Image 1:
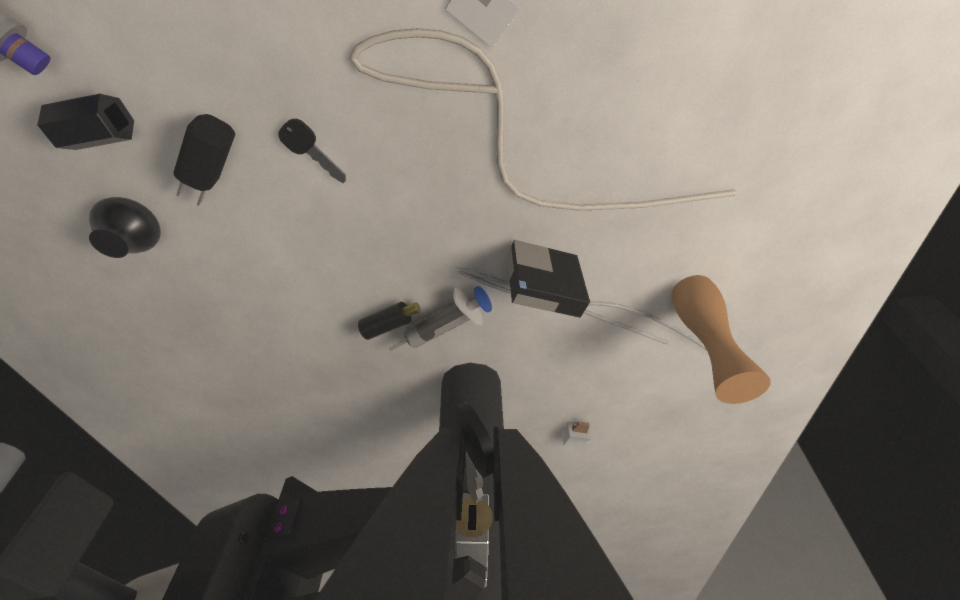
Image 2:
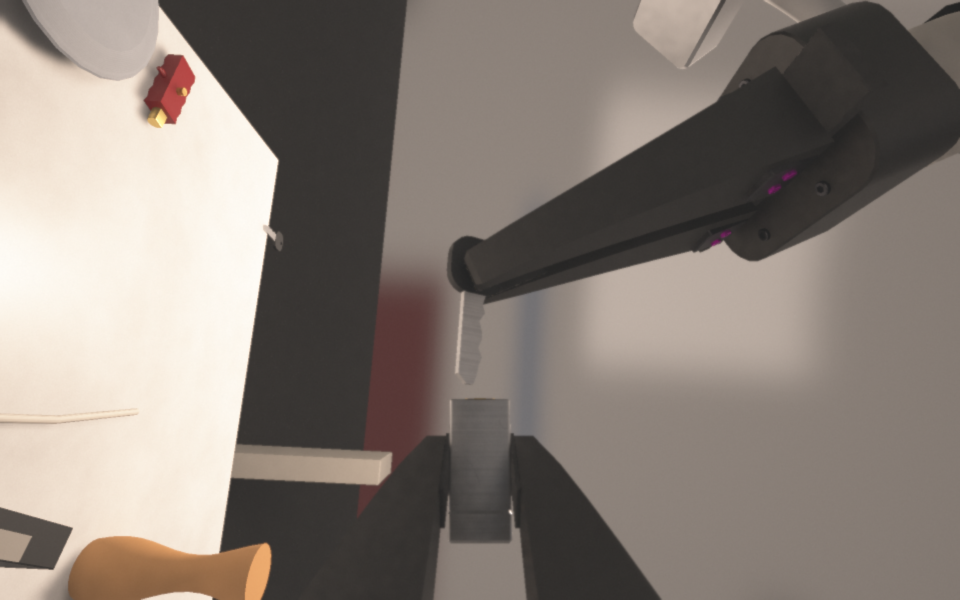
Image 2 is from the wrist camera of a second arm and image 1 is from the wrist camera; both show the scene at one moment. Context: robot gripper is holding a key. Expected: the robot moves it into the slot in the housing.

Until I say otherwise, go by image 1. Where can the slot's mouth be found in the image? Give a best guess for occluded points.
[472, 517]

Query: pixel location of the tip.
[475, 499]

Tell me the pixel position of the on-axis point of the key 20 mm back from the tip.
[475, 471]

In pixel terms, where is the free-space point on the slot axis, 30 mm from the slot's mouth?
[472, 471]

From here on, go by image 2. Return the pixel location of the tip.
[468, 384]

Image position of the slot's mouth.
[480, 400]

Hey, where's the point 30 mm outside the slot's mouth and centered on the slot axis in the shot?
[480, 308]

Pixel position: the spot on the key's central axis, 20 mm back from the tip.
[472, 323]

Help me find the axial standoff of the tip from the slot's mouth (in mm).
5.4

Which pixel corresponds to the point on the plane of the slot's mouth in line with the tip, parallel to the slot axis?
[467, 401]

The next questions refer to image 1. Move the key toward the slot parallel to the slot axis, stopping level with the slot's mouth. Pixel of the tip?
[475, 506]

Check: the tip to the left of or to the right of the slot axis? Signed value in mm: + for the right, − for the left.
1.2

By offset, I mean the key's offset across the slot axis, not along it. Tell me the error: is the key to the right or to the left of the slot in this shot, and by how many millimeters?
To the right, 1.2 millimeters

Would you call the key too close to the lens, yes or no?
No

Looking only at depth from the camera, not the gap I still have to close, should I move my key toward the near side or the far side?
Toward the near side.

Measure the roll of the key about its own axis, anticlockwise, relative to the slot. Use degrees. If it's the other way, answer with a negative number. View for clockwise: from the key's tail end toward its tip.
29

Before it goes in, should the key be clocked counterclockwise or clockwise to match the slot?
clockwise

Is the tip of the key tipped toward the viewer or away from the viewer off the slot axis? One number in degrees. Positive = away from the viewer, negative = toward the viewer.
3

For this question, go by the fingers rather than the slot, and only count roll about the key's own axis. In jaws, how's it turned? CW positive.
-29°

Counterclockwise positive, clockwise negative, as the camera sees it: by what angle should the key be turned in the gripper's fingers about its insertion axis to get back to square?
-29°

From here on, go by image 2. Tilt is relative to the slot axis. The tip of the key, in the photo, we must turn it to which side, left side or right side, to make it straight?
right

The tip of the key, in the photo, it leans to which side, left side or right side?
left
